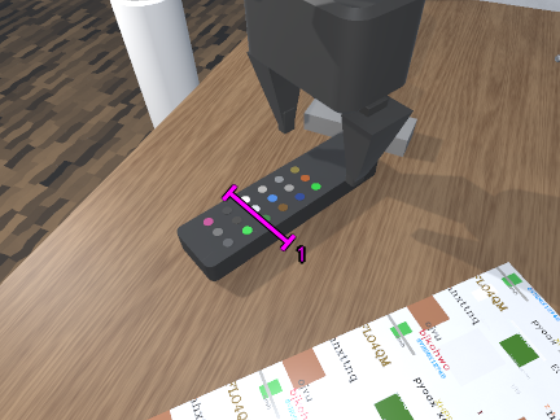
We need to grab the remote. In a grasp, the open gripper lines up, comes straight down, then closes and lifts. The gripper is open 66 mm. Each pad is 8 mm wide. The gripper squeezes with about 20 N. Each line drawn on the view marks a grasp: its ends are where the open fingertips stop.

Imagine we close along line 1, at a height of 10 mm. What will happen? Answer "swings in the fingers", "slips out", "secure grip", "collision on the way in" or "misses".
secure grip
